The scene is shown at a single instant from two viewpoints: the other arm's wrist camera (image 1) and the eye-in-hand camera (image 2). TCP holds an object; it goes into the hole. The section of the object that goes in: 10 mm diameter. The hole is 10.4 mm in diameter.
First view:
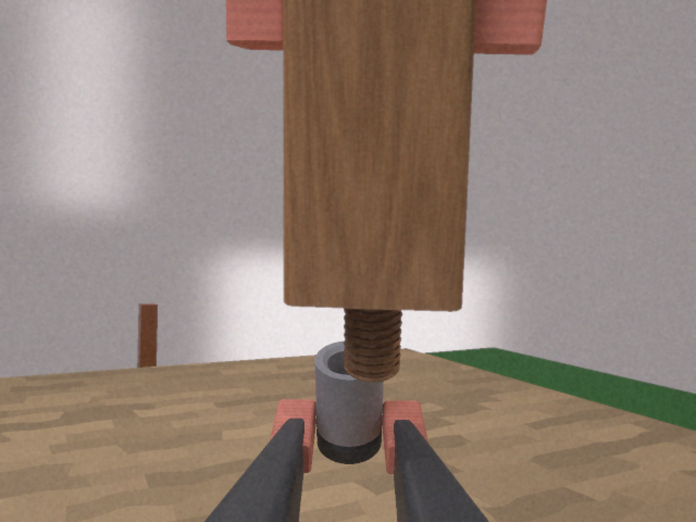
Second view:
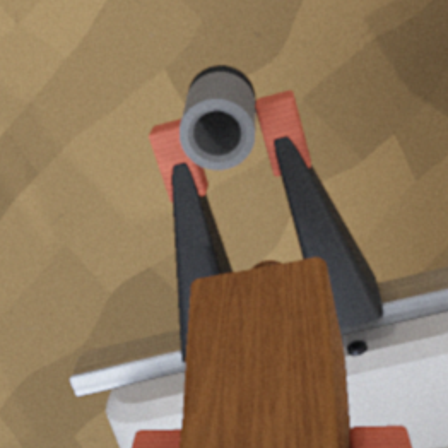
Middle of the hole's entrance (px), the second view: (217, 135)
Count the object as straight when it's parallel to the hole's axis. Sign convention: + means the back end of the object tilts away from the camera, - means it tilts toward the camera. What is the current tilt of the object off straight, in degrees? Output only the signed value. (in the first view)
+1.5
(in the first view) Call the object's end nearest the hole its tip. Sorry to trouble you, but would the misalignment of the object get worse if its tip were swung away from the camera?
No
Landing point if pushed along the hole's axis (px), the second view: (269, 241)
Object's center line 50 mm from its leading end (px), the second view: (271, 437)
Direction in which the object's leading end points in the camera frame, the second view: [0.00, -0.44, 0.90]
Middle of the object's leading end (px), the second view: (269, 279)
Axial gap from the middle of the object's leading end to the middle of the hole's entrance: 16.8 mm
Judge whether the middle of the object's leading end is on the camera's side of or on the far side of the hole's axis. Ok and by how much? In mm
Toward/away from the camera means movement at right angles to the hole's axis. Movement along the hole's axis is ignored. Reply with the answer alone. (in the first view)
Camera's side, 27.6 mm
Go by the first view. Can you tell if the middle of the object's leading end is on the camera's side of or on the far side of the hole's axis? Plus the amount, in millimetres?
Camera's side, 27.6 mm
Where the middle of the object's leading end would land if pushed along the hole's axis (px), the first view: (370, 442)
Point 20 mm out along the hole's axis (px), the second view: (212, 173)
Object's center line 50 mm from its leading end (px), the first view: (378, 60)
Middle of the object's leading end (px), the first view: (371, 367)
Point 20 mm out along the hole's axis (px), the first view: (349, 281)
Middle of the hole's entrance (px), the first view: (349, 359)
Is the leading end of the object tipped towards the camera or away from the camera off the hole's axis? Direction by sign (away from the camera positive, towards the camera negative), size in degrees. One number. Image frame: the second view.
1.4
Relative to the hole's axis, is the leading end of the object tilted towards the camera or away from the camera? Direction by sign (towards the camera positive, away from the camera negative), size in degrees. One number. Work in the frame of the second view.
-1.4
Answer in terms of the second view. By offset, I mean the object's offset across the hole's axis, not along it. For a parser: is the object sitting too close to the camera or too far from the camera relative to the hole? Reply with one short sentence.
It is too far from the camera.
